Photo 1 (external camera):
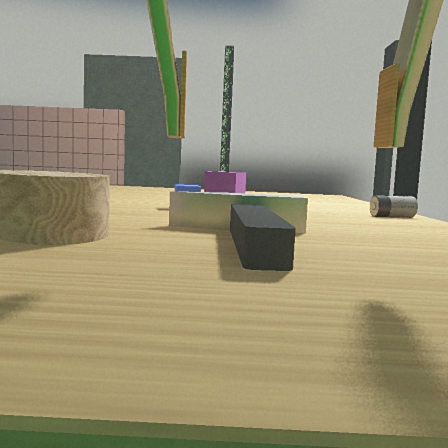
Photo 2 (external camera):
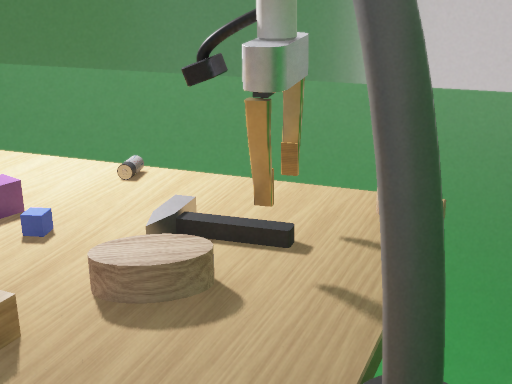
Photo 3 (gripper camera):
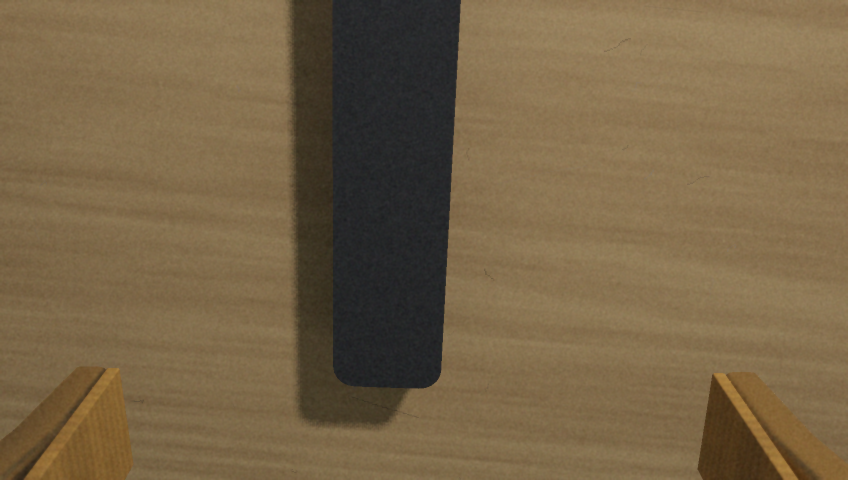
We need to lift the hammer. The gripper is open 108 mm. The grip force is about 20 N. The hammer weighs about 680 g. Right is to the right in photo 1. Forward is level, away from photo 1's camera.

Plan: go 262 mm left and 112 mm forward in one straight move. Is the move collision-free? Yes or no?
Yes
